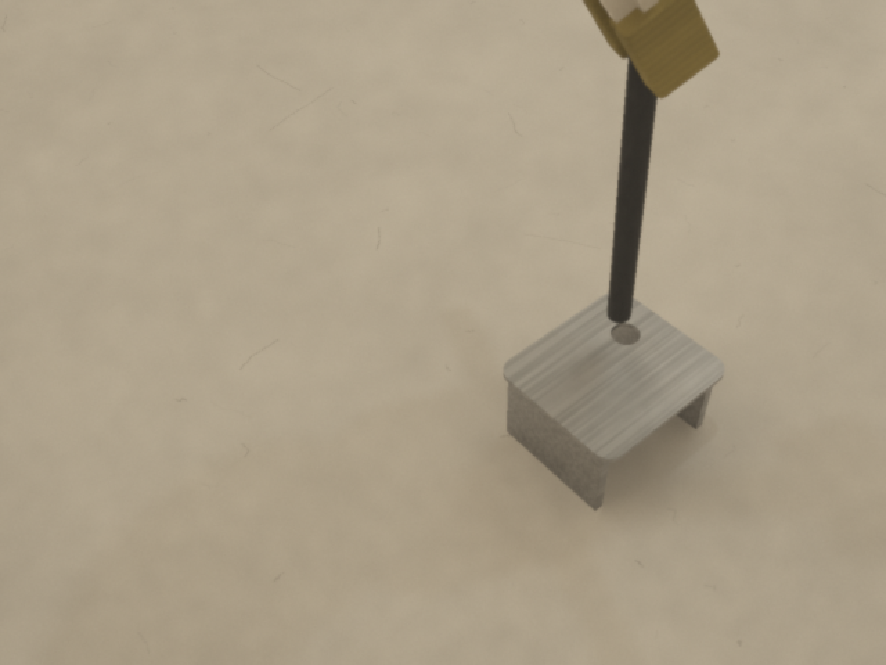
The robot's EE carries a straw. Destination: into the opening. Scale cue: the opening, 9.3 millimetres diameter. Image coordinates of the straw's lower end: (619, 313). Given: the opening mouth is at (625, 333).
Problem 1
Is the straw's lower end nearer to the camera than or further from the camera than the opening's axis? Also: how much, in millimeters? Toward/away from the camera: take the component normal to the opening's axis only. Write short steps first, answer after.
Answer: Leading end at (619, 313), opening at (625, 333)
Gap along the axis ≈ 10.7 mm
Pushed straight in, it lands at (615, 337)
Its miss has a component of 5.0 px nearer to the camera
Scale that way ≈ 2.35 px/mm
Offset = 5.0 / 2.35 = 2.1 mm
Answer: 2.1 mm nearer
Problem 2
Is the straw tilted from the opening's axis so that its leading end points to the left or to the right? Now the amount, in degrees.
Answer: 2 deg right
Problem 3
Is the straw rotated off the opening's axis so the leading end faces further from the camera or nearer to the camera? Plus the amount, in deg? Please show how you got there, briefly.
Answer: Leading end at (619, 313)
50 mm back along its center line: (630, 199)
If it were straight, that would be at (639, 181)
The difference has a component of 17.0 px nearer to the camera
At about 2.42 px/mm, that's 17.0 / 2.42 = 7.0 mm
Its tail end leans asin(7.0 / 50) = 8° that way, so its leading end points further from the camera
Answer: 8 deg further
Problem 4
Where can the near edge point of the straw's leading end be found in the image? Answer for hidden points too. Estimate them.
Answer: (617, 323)
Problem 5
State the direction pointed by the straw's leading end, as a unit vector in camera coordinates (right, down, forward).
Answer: [0.09, 0.57, 0.81]
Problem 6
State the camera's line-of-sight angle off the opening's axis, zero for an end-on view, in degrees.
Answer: 43
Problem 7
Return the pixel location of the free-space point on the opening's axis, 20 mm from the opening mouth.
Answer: (633, 288)
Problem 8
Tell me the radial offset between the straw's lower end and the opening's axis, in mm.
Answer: 3.6
